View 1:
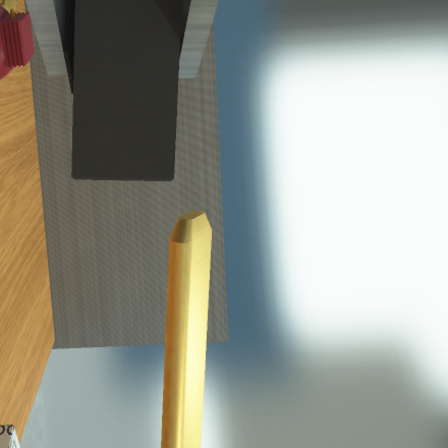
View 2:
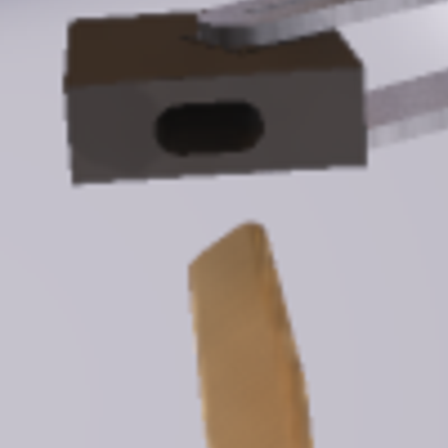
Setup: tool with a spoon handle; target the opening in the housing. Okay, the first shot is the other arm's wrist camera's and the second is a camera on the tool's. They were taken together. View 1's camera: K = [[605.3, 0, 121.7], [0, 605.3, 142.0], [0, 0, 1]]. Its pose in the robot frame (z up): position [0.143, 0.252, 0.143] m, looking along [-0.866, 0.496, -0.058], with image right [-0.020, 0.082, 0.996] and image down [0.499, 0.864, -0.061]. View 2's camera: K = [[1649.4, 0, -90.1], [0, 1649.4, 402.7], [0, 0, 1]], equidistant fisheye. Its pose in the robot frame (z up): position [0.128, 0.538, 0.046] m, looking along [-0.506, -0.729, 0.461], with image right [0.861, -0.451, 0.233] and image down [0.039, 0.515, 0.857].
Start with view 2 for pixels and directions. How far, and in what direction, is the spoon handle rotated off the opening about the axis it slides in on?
34 degrees counterclockwise

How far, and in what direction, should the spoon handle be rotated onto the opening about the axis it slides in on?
34 degrees clockwise

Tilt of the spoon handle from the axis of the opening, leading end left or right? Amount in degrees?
1° right

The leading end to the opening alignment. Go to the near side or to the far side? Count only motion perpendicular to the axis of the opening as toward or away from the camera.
near side

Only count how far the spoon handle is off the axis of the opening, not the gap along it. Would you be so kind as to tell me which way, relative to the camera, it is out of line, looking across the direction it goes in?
Away from the camera
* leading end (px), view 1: (192, 214)
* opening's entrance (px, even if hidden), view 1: (116, 157)
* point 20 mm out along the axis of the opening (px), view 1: (113, 254)
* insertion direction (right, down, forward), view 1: [0.03, -0.99, -0.13]
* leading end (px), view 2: (225, 246)
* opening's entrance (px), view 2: (209, 128)
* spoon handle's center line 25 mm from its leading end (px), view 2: (236, 304)
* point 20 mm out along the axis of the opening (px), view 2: (217, 162)
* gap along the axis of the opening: 11 mm
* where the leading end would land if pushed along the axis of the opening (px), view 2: (220, 223)
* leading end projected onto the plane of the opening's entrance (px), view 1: (194, 159)
